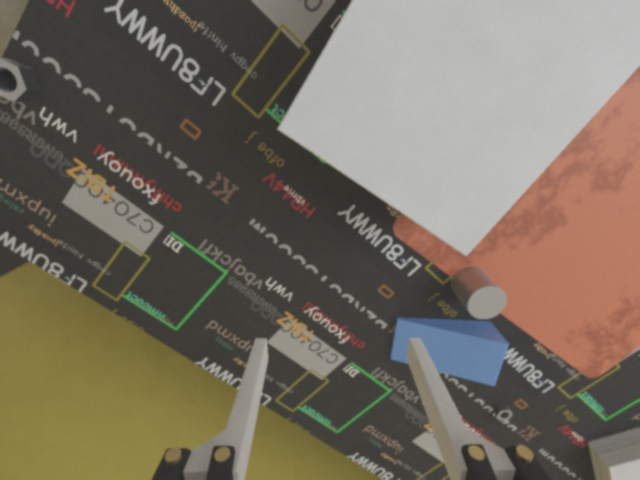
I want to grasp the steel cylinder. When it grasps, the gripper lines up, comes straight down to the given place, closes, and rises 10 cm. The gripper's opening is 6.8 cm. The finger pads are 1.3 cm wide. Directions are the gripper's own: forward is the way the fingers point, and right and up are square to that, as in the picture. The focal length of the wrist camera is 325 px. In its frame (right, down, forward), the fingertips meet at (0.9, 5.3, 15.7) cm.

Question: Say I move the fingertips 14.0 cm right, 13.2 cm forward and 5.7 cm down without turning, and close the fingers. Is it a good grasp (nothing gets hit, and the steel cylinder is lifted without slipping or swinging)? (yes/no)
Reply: yes
